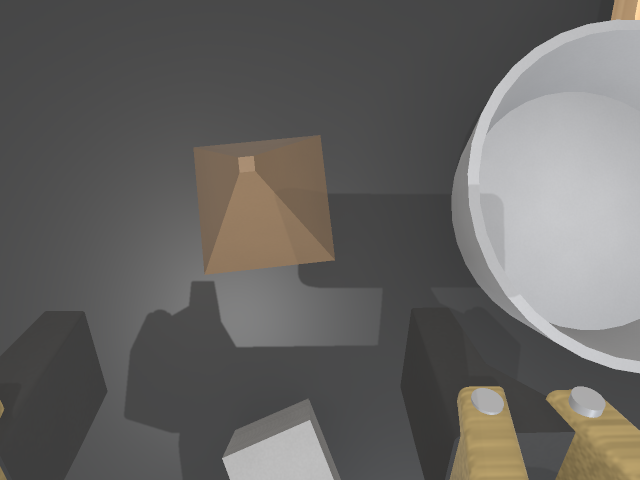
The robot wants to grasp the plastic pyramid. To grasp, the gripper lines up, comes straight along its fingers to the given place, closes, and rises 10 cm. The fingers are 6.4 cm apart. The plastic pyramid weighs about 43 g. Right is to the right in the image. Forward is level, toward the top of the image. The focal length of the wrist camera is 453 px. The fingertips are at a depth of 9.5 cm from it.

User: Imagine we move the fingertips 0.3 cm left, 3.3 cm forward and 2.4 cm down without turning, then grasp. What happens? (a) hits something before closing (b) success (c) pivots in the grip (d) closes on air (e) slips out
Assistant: d

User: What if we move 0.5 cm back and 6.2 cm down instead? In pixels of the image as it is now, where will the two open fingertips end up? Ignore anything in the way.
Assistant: [176, 343] and [363, 341]

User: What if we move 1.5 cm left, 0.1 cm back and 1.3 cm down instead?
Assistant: [55, 350] and [329, 346]

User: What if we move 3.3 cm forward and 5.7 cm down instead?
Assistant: [177, 230] and [365, 230]

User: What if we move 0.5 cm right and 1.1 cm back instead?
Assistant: [117, 411] and [429, 406]
